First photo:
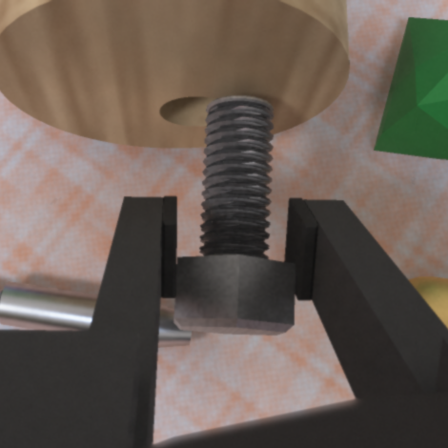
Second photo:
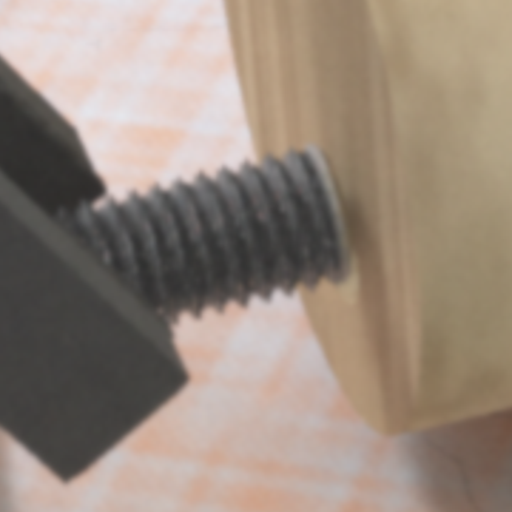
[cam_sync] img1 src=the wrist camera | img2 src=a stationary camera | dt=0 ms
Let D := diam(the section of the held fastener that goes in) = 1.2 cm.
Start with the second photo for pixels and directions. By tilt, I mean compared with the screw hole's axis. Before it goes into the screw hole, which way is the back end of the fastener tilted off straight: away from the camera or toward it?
The back end is tilted 4° away from the camera.

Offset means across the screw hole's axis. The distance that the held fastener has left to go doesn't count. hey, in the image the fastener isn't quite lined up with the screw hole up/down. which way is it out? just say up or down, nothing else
up

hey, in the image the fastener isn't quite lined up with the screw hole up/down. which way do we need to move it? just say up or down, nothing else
down

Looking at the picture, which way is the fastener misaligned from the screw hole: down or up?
Up

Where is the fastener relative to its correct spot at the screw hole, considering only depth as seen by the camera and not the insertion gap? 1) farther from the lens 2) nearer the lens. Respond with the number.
2

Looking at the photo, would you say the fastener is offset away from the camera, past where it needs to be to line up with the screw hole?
No
